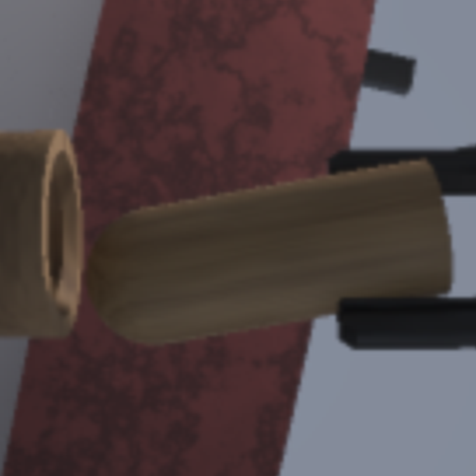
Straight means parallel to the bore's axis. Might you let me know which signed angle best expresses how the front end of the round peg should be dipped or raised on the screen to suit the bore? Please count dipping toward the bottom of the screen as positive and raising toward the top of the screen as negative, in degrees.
-9.5°

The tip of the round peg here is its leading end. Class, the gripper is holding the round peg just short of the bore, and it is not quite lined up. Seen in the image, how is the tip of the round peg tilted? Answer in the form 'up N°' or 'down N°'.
down 9.5°

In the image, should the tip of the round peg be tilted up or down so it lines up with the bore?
up

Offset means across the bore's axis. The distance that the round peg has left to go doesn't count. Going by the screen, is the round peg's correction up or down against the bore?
The correction is up on the screen.

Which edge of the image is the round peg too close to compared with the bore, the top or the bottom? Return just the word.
bottom

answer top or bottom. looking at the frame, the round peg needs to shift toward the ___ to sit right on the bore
top
